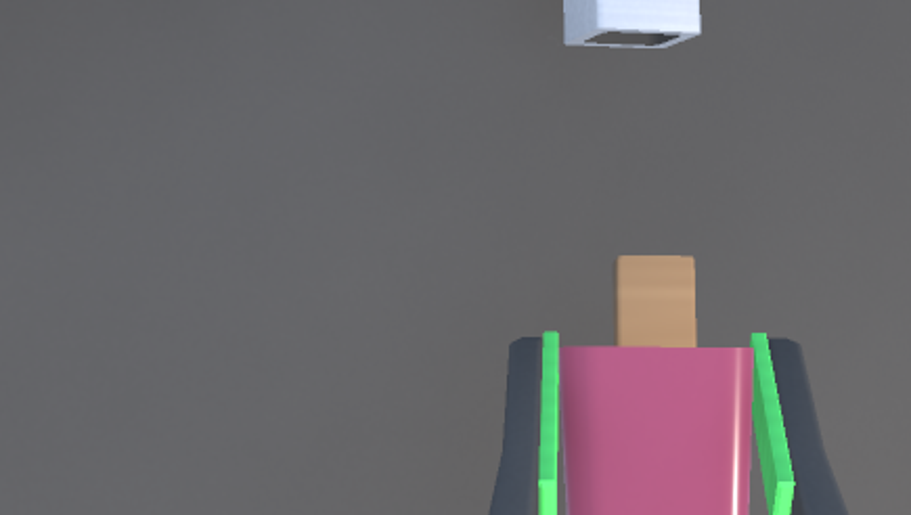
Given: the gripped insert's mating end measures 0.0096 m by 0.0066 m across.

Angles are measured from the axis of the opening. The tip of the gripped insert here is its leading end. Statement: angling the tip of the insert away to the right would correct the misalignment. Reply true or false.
false

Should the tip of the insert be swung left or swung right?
It should be swung left.

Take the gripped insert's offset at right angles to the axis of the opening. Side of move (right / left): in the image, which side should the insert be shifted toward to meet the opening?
Left

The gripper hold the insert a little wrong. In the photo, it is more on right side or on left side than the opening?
Right side

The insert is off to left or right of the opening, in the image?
Right

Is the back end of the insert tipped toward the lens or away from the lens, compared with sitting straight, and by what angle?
Toward the lens, 5°
